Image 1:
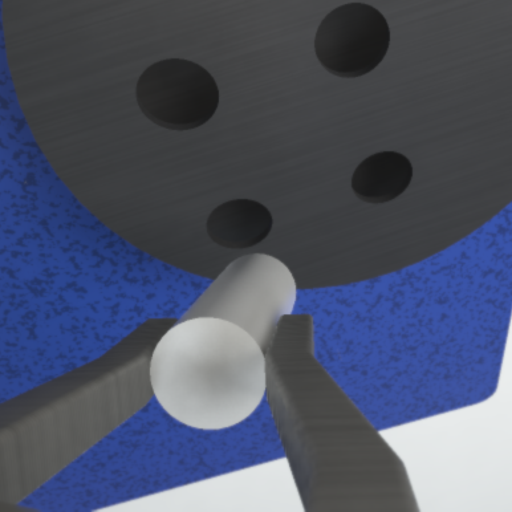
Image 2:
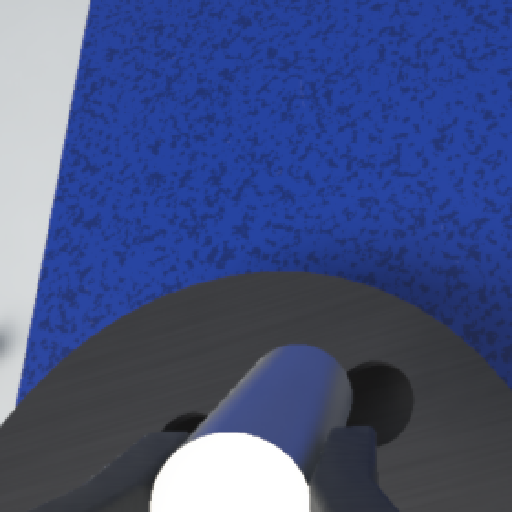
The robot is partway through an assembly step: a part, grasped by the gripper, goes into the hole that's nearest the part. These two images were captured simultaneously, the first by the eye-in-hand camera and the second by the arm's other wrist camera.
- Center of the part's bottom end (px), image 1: [257, 291]
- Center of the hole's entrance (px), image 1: [239, 224]
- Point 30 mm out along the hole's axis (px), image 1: [246, 271]
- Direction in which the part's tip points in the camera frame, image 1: [0.00, -0.12, 0.99]
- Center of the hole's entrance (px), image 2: [371, 403]
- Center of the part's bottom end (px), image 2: [298, 396]
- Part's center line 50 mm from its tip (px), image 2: [255, 470]
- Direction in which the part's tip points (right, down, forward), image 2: [0.00, -0.12, 0.99]
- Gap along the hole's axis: 51 mm
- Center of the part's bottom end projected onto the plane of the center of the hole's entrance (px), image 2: [360, 434]
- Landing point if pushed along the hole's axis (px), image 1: [244, 206]

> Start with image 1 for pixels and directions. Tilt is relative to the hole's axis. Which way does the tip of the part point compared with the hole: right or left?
Right

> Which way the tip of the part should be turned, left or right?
It should be turned to the left.

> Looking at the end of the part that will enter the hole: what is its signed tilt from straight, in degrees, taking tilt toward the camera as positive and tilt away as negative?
-32°

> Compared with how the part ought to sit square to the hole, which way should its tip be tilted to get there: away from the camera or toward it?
Toward it

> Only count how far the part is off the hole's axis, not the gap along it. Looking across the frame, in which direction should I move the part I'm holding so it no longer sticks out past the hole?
To the left.

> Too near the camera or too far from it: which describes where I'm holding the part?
Too near the camera.

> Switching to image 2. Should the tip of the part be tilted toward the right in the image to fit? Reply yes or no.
yes

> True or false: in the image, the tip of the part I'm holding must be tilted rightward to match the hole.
True
